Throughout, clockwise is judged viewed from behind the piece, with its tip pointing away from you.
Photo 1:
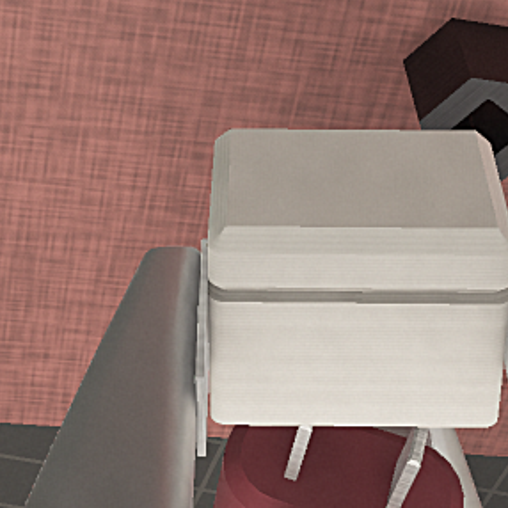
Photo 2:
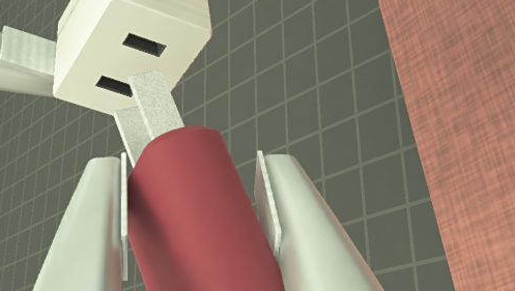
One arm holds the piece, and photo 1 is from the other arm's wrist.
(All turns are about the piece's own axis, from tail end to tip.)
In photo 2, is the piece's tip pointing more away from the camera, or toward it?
Away

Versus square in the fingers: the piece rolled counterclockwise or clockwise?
Clockwise

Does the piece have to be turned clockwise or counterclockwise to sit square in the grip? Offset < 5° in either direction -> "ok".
Counterclockwise
